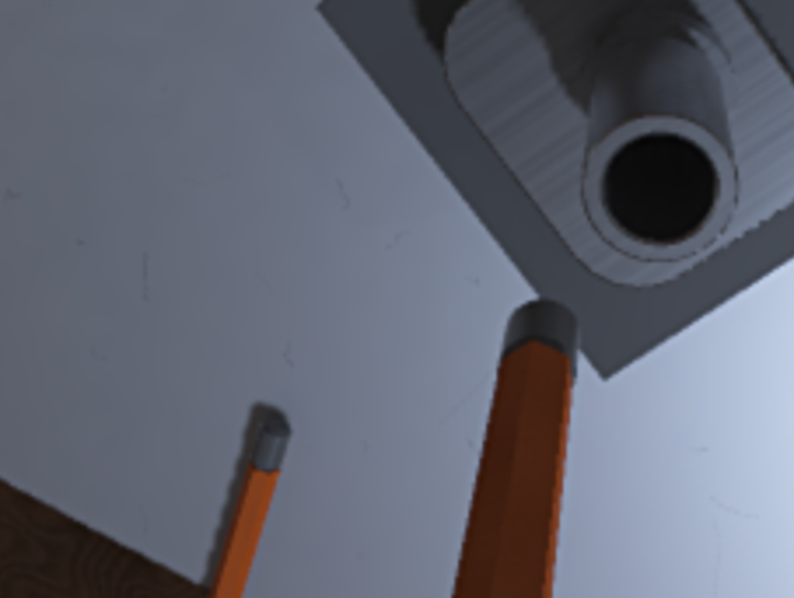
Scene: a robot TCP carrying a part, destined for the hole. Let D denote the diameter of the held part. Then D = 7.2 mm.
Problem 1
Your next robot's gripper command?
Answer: Move the part 11.2 mm right and 3.2 mm towards the camera. Then push it straight in.
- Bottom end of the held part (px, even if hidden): (543, 329)
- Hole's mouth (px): (659, 189)
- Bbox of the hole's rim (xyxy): [603, 135, 716, 242]
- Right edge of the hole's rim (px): (716, 192)
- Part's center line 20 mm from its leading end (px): (528, 427)
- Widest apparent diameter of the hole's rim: 113 px
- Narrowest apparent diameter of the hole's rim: 106 px
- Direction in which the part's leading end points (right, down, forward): [0.00, -0.24, 0.97]
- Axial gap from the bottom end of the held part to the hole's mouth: 34.3 mm
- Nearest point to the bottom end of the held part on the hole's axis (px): (662, 305)
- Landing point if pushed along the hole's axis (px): (561, 209)
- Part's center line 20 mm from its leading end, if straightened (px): (528, 427)
